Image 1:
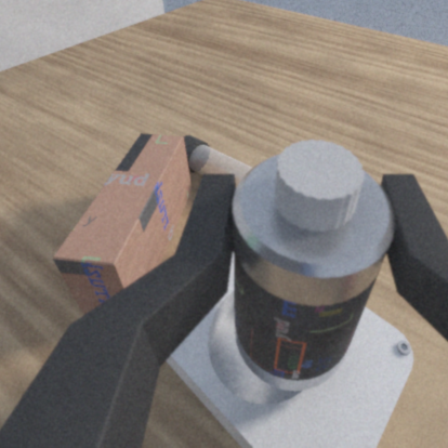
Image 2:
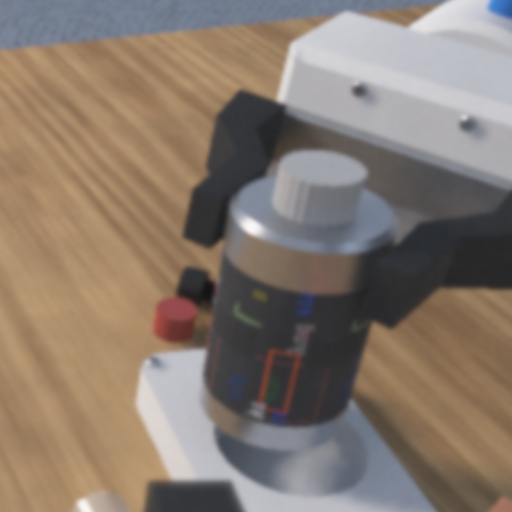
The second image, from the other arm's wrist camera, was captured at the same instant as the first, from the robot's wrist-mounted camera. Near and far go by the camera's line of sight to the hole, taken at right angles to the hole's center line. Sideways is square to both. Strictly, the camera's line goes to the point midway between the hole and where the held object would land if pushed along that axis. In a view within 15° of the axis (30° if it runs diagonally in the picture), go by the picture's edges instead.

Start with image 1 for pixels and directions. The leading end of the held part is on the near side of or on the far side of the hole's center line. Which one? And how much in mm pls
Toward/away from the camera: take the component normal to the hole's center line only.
0.4 mm to the near side
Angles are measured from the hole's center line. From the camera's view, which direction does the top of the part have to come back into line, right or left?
Left
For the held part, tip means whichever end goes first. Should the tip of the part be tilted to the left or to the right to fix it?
The tip should be tilted to the right.
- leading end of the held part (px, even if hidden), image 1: [291, 325]
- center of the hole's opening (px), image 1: [267, 333]
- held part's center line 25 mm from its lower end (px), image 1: [297, 291]
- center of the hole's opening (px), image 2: [289, 442]
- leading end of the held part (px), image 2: [269, 408]
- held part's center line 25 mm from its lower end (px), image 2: [283, 345]
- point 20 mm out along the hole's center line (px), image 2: [304, 395]
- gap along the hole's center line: 8.6 mm
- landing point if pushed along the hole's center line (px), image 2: [264, 427]
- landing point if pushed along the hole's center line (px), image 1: [290, 335]
